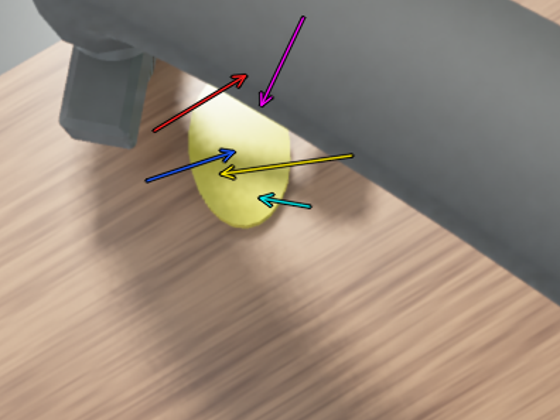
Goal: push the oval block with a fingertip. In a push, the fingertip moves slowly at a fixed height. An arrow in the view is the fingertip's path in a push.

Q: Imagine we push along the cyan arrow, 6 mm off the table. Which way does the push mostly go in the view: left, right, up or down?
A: left

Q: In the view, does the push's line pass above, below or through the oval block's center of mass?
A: Below it

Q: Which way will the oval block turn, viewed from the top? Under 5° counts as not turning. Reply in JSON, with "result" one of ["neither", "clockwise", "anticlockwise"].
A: {"result": "clockwise"}
